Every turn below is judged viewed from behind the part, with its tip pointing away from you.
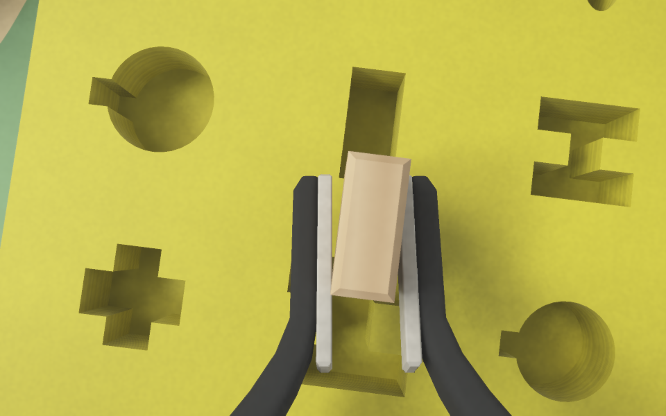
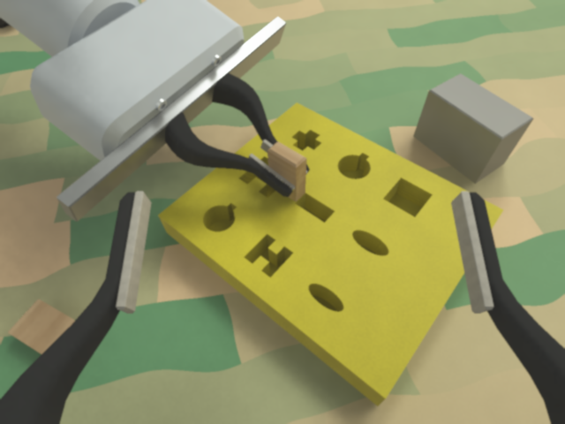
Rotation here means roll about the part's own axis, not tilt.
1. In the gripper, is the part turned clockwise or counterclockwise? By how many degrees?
7° clockwise
